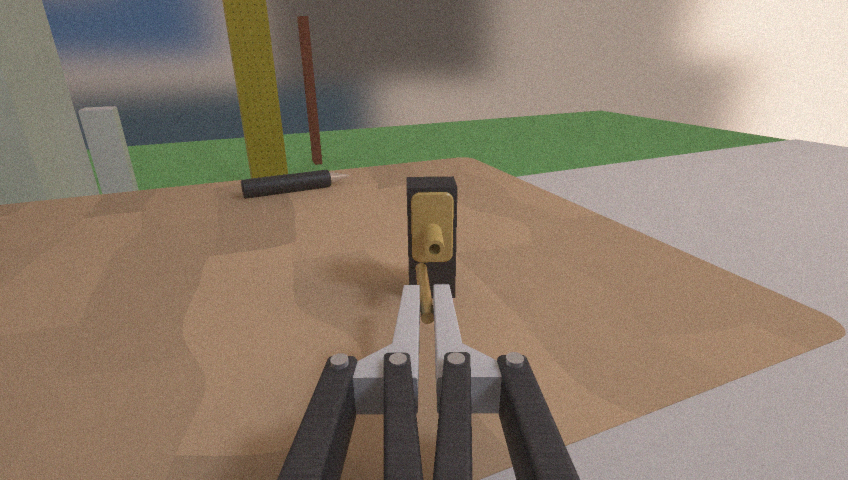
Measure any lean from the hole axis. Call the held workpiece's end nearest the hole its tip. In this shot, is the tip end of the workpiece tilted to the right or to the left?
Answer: It's tilted to the left.
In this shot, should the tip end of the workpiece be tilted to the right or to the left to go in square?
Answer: It should be tilted to the right.
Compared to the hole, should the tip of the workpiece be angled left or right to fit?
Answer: Right.
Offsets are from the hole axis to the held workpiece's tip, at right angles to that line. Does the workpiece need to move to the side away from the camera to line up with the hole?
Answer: No
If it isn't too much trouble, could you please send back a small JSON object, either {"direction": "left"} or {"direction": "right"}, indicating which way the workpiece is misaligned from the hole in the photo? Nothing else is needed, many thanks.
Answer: {"direction": "left"}
